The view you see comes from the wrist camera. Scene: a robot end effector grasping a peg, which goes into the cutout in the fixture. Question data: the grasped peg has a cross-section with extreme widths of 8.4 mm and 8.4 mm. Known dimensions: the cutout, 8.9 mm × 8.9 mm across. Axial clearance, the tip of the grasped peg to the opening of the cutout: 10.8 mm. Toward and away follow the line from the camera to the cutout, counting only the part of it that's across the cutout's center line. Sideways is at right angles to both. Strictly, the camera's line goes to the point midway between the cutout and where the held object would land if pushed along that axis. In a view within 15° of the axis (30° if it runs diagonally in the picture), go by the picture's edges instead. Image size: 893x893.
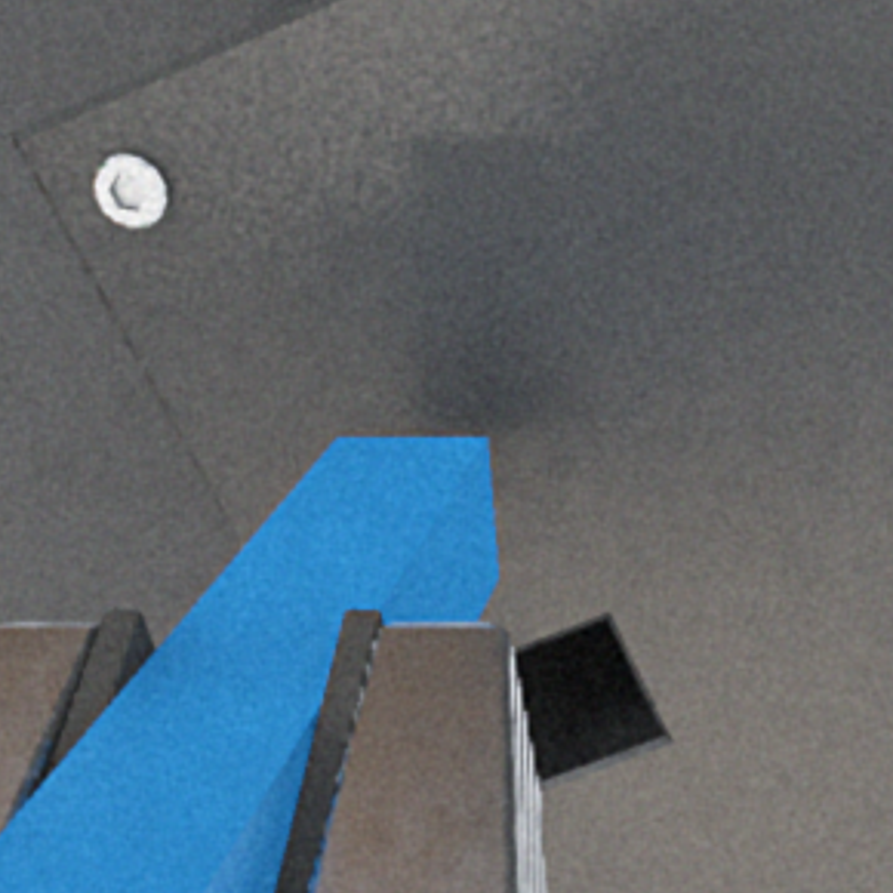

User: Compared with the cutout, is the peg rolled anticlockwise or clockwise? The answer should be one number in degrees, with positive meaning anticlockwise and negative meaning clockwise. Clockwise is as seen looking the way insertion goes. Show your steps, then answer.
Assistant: Across its tip, its midline runs from x=345, y=508 to x=493, y=508
Matched to the cutout, that would run from x=354, y=534 to x=486, y=481
So it's rolled about 22° clockwise
So: -22

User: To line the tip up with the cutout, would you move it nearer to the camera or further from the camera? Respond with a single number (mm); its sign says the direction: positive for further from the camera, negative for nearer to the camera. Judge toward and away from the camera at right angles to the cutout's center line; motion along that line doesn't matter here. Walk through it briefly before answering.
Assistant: Tip at x=419, y=508, cutout at x=572, y=704
Gap along the axis ≈ 10.8 mm
Pushed straight in, it lands at x=455, y=453
Its miss has a component of 176.4 px nearer to the camera
Scale that way ≈ 14.59 px/mm
Offset = 176.4 / 14.59 = 12.1 mm
So: 12.1
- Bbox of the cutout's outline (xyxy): [480, 620, 664, 785]
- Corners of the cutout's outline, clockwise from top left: x=480, y=668, x=606, y=620, x=664, y=739, x=540, y=785
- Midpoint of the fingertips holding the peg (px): x=272, y=693
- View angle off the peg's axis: 22°
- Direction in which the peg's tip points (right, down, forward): [0.00, -0.41, 0.91]
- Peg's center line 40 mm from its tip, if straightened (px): x=210, y=825
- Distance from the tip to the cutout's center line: 18.0 mm
